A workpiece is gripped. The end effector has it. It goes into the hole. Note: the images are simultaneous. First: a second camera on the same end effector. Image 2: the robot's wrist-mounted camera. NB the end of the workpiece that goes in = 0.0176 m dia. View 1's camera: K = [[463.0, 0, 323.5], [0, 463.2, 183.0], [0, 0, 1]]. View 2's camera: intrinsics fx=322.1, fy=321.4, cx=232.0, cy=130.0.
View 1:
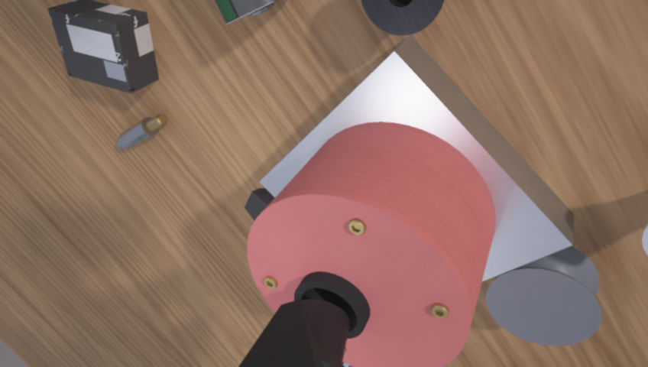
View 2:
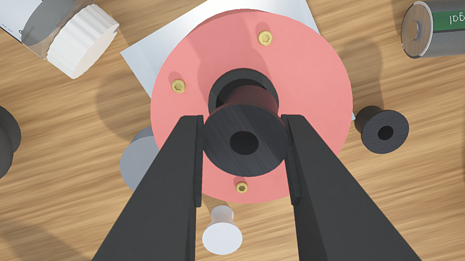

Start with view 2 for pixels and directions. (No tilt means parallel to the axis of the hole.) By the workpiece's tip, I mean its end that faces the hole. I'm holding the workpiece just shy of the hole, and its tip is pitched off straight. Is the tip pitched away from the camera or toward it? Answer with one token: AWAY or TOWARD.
TOWARD
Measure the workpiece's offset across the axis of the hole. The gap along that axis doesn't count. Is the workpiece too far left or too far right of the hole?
right
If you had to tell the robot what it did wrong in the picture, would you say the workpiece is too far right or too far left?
I'd say it's too far right.
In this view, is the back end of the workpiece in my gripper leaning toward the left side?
Yes
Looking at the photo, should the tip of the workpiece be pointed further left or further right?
It should be pointed further left.
